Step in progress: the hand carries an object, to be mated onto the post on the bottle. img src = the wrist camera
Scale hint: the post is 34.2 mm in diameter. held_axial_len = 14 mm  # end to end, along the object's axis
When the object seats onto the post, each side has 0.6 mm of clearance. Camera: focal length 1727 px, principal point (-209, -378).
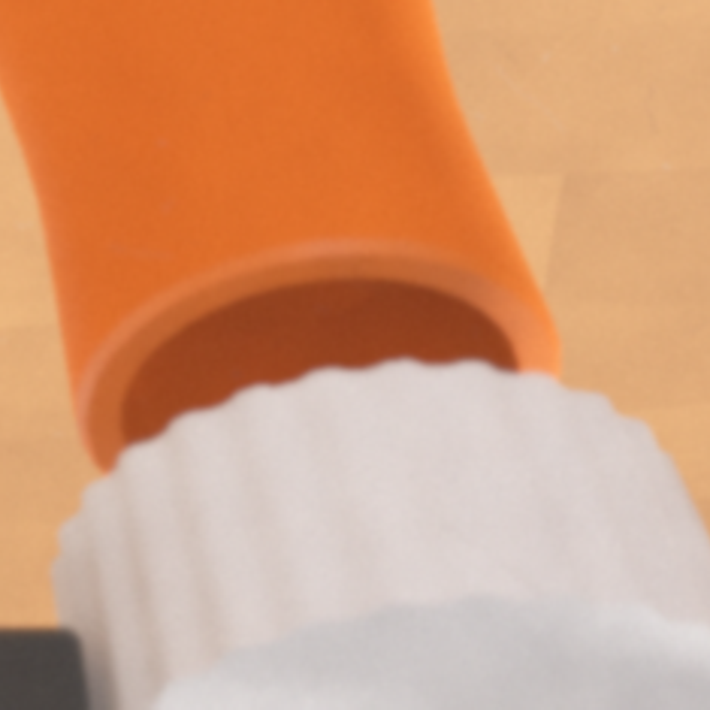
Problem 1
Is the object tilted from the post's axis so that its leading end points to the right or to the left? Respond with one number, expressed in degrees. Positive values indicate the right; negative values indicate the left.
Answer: 0
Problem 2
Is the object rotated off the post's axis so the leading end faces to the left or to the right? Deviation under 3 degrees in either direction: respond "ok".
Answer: ok
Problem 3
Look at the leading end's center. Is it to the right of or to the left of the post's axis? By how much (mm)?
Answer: 0.1 mm left
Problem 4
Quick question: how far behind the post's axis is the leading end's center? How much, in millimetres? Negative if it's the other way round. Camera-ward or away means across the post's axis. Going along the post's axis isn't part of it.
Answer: -0.3
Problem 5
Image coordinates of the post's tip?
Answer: (318, 403)
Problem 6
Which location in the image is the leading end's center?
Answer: (361, 551)
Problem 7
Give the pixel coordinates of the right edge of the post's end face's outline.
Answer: (553, 354)
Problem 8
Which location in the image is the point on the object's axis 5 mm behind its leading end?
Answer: (384, 630)
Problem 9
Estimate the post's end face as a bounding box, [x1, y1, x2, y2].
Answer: [87, 254, 554, 533]
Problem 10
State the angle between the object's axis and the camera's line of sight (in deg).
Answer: 62
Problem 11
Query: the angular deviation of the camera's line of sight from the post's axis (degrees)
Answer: 59
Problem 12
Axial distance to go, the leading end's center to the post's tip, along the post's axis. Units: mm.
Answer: 10.7 mm
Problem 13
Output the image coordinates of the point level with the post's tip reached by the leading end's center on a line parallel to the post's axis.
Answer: (316, 401)
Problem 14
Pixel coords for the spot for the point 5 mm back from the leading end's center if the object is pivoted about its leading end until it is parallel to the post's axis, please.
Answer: (384, 630)
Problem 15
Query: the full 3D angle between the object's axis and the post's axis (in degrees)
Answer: 0
